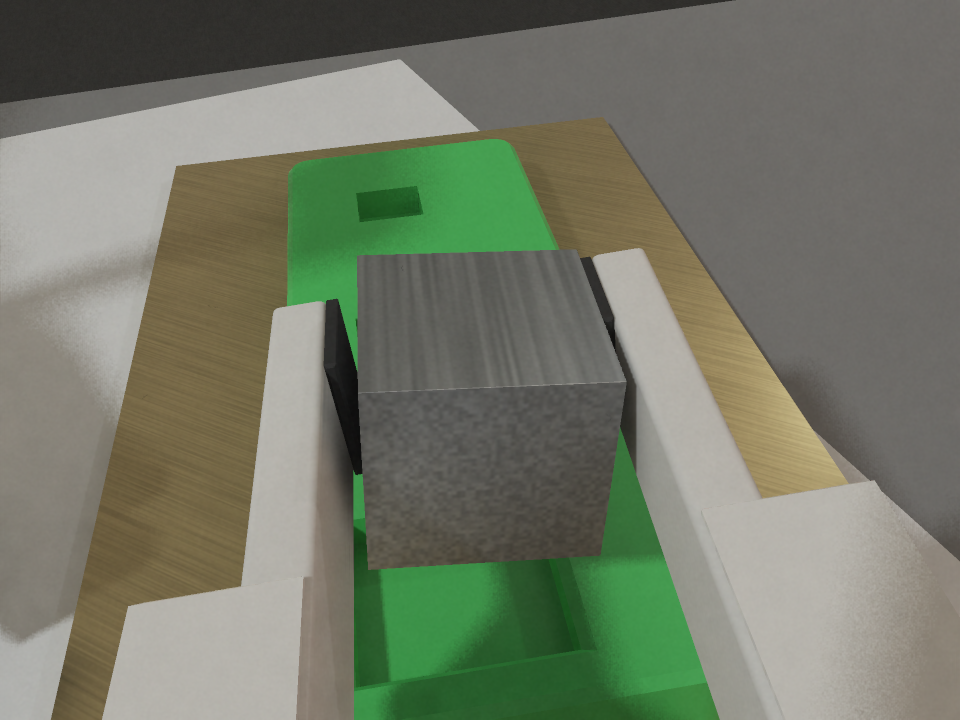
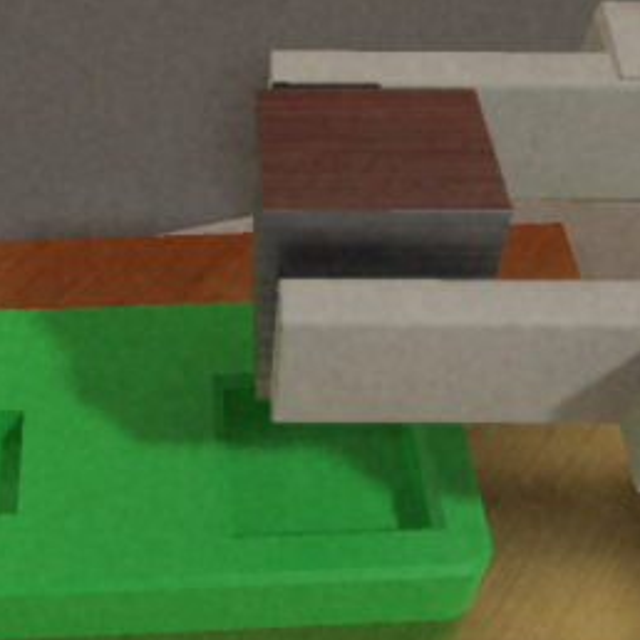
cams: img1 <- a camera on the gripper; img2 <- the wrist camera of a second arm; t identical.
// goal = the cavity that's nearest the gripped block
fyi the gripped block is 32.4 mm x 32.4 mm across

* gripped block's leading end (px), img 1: [474, 482]
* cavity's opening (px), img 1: [453, 572]
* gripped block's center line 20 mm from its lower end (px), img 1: [477, 377]
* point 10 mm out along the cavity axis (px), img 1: [449, 531]
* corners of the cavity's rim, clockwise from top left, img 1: [344, 513], [535, 484], [581, 641], [354, 679]
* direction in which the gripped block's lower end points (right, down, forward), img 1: [-0.03, 0.81, 0.59]
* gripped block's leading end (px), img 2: [351, 332]
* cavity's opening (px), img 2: [323, 448]
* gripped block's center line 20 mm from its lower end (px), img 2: [366, 218]
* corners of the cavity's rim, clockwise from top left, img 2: [222, 381], [404, 375], [434, 520], [233, 529]
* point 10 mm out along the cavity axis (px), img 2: [328, 409]
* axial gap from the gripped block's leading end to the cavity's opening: 23.0 mm
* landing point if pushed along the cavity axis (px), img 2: [336, 429]
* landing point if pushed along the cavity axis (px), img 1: [481, 581]

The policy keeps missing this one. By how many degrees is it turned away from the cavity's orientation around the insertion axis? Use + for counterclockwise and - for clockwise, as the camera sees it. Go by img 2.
-3°

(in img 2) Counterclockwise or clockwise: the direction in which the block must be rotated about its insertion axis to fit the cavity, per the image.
counterclockwise

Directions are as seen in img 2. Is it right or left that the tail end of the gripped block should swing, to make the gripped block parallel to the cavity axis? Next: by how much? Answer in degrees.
1 degree right

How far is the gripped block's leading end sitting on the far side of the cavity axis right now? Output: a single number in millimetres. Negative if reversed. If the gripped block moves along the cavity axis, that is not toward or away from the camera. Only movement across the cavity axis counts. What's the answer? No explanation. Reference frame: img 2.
+4.8

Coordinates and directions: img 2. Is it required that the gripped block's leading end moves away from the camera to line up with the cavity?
no

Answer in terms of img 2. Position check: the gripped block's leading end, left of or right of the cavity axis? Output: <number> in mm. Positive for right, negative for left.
+1.8

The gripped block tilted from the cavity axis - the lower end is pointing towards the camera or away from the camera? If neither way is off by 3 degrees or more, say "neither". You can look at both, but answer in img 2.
towards

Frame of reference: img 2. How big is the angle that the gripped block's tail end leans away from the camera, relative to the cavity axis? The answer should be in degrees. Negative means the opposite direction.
+5

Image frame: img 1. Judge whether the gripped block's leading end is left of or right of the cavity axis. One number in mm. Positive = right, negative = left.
+4.5

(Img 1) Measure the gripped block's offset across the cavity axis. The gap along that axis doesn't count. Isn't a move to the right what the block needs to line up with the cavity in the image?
No
